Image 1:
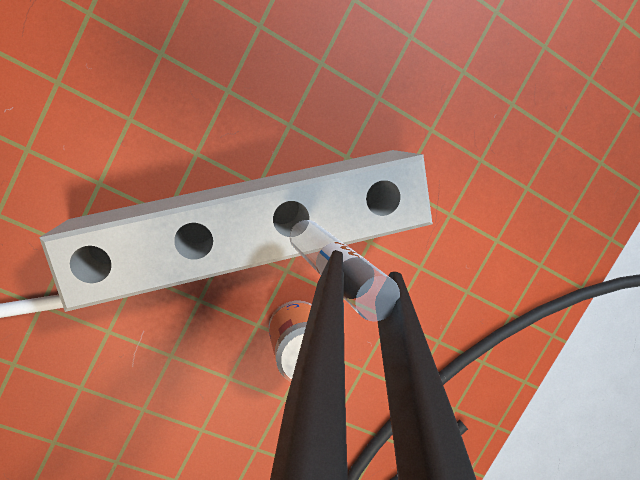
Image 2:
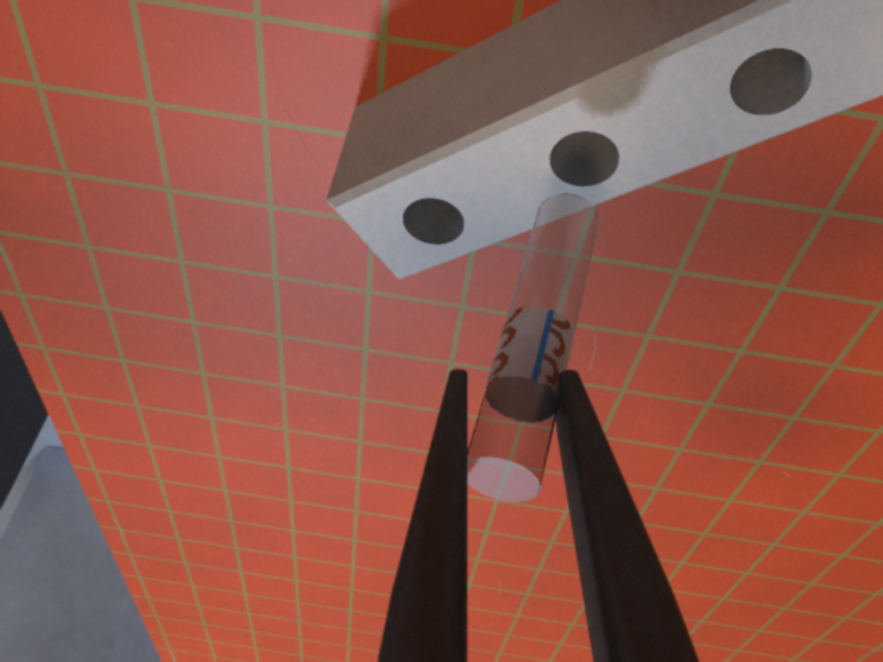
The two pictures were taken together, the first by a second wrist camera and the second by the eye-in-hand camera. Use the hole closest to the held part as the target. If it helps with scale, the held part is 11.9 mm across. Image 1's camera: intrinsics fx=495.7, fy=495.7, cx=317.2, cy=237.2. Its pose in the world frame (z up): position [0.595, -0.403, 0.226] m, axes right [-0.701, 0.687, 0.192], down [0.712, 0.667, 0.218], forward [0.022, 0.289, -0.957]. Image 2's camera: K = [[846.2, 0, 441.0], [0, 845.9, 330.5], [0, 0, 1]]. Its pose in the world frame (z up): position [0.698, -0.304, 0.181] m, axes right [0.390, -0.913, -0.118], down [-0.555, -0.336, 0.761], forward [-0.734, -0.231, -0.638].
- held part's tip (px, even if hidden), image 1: (305, 235)
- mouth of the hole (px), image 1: (291, 219)
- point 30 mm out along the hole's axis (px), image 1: (304, 235)
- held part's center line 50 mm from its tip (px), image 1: (361, 284)
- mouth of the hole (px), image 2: (584, 159)
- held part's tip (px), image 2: (568, 215)
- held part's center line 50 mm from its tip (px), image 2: (514, 425)
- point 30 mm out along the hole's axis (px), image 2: (582, 262)
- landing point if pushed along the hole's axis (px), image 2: (570, 152)
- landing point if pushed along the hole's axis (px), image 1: (296, 225)
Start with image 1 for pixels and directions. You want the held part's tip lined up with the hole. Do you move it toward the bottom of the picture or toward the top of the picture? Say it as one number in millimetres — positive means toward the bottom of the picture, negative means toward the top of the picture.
-2
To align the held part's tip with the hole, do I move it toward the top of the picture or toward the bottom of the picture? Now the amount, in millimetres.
up, 2 mm
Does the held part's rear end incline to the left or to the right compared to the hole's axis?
right
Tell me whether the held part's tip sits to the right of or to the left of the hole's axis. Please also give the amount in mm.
right, 2 mm
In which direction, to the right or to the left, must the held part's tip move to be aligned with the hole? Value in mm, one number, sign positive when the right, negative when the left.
-2
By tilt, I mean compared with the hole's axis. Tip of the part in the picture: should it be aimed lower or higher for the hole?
lower
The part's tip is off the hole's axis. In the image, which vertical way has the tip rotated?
Up
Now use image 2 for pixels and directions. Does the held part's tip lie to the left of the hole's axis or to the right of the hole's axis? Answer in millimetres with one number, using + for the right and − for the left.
-3
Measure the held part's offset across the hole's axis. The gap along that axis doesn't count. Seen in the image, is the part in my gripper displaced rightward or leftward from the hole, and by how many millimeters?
Leftward, 3 mm
